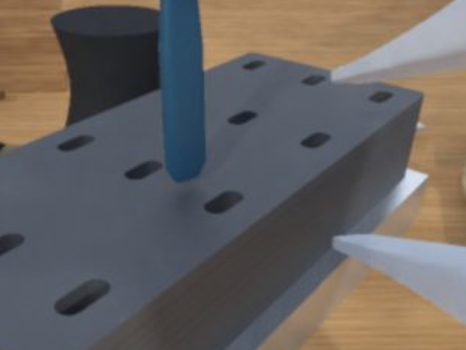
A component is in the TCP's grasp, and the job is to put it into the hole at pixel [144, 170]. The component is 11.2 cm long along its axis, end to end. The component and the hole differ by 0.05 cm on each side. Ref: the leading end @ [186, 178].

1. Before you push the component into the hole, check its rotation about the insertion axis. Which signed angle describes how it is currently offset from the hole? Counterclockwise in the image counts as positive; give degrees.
-13.0°

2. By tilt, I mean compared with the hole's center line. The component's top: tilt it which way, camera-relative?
Toward the camera.

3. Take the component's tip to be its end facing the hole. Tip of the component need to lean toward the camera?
No

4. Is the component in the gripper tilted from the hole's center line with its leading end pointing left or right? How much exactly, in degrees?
Right, 3.4 degrees

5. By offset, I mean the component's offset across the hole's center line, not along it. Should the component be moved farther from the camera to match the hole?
Yes

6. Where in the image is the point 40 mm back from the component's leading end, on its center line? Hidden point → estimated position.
[180, 29]

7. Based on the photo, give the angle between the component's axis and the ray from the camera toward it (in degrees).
68.4 degrees

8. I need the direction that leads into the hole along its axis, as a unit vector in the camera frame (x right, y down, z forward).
[-0.02, 0.85, 0.52]

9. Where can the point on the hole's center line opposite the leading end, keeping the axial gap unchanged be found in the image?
[143, 162]

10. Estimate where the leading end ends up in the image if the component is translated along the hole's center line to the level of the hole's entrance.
[186, 186]
